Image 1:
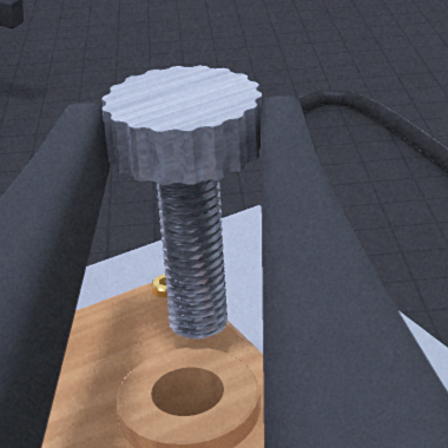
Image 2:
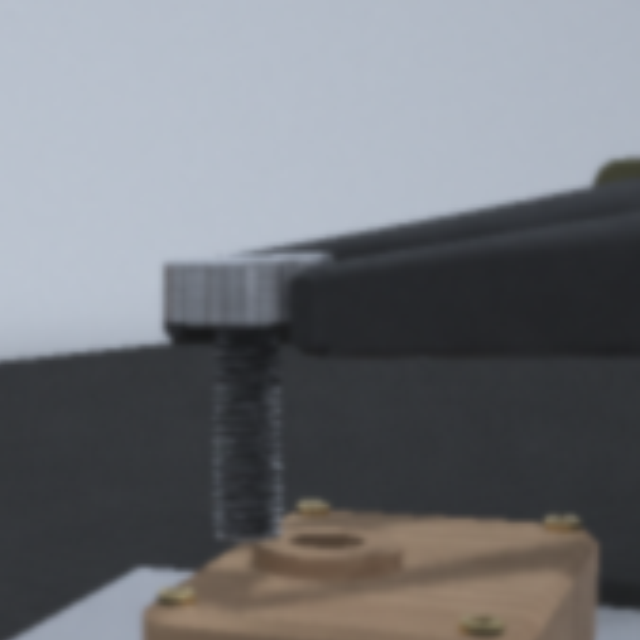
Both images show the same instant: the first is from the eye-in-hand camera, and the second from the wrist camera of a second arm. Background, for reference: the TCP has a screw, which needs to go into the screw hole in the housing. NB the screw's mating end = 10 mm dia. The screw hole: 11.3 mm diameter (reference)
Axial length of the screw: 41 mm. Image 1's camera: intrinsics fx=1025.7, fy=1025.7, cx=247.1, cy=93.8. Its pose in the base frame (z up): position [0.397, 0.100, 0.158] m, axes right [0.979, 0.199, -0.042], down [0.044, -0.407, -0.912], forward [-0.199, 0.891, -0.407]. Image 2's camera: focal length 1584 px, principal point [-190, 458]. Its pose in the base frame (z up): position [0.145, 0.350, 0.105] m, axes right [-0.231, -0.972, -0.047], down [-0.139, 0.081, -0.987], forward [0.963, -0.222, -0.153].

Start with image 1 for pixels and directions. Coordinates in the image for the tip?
[198, 322]
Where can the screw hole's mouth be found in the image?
[187, 390]
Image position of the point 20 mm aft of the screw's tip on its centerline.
[190, 218]
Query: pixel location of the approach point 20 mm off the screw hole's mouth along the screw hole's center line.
[178, 282]
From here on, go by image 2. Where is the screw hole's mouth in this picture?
[326, 540]
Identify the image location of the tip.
[247, 536]
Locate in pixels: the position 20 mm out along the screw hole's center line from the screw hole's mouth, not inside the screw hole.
[327, 410]
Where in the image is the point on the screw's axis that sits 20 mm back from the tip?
[247, 403]
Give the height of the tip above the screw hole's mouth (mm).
2
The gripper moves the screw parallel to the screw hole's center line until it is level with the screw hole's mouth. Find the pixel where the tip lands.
[248, 551]
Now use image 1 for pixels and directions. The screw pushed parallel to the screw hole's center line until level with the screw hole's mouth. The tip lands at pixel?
[199, 334]
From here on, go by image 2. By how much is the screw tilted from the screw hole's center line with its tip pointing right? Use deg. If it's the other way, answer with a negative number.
0
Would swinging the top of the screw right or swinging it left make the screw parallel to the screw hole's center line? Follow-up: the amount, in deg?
0°
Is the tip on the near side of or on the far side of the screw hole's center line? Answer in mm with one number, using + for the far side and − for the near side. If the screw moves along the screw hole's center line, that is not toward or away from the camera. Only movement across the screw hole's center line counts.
-8
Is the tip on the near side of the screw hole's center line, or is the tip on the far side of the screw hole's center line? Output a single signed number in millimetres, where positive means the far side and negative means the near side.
-8
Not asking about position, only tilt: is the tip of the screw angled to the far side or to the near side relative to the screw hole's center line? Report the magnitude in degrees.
0°
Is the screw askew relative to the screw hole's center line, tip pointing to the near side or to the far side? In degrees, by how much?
0°
